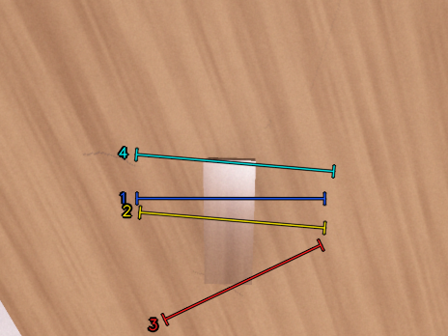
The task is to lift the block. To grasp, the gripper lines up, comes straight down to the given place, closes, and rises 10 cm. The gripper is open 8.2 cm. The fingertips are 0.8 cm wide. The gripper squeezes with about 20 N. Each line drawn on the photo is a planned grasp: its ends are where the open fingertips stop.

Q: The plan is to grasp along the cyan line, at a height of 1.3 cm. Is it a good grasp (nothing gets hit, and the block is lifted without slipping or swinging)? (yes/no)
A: yes
